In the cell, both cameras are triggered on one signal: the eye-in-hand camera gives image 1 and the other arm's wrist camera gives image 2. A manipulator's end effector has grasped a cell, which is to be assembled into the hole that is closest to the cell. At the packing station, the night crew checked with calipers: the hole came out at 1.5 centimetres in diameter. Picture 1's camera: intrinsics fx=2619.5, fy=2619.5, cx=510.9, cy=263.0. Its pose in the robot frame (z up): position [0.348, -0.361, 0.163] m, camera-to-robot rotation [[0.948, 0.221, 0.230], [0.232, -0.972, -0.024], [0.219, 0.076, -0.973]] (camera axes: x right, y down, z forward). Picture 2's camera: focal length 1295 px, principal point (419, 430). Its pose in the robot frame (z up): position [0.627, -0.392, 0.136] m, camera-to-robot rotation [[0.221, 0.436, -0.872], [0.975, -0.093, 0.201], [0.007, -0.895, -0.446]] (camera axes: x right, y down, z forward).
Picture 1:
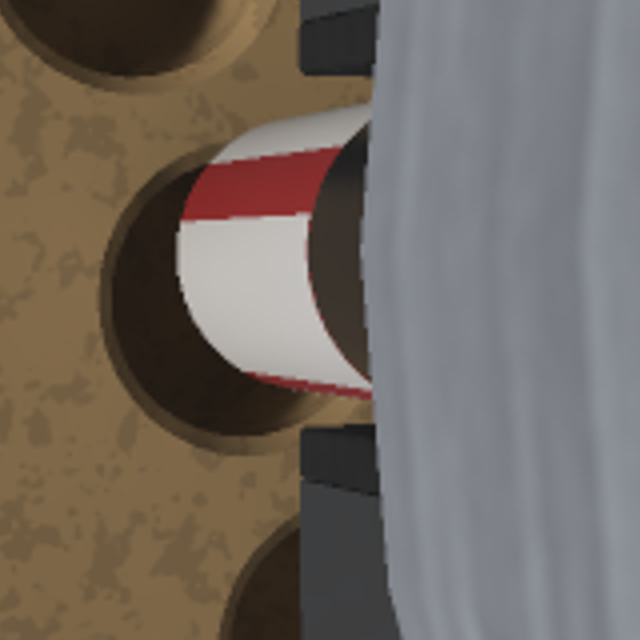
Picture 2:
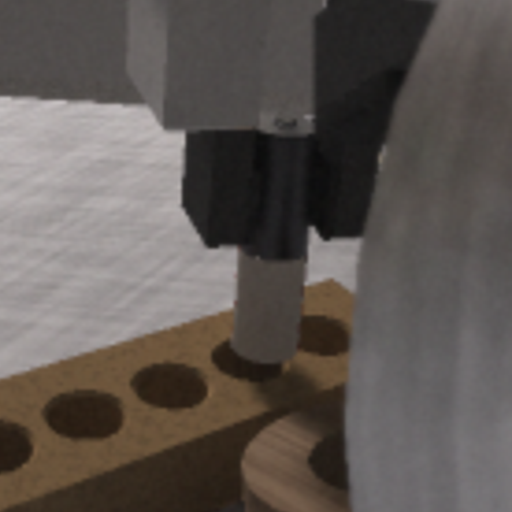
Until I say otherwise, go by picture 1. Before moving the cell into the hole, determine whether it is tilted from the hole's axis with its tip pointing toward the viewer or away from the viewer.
Away
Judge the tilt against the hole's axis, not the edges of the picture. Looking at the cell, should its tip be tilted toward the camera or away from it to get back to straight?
toward
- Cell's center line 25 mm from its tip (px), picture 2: (274, 241)
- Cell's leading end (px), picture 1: (309, 252)
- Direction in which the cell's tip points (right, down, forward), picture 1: [-0.36, 0.00, 0.93]
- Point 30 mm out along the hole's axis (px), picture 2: (263, 236)
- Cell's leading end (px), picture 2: (265, 348)
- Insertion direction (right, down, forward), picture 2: [-0.16, 0.80, 0.58]
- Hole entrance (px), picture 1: (252, 297)
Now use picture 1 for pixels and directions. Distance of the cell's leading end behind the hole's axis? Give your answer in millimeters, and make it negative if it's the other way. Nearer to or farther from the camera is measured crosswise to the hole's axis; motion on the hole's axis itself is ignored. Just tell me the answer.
+2
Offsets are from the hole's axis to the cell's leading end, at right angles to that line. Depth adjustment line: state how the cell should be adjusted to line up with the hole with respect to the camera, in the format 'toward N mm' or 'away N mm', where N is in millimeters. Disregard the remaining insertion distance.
toward 2 mm
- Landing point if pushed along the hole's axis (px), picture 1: (284, 252)
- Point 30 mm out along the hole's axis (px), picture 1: (486, 308)
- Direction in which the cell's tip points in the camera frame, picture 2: [-0.14, 0.84, 0.53]
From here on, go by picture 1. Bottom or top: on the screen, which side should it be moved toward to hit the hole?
bottom
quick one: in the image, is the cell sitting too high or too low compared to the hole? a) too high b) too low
a
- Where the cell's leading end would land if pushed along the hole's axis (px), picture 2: (263, 362)
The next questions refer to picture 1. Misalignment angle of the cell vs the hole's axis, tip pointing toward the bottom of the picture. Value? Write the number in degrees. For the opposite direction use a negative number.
0
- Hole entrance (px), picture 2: (250, 359)
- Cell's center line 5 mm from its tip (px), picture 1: (337, 252)
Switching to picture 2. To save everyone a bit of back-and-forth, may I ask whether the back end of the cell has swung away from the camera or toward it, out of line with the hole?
Away
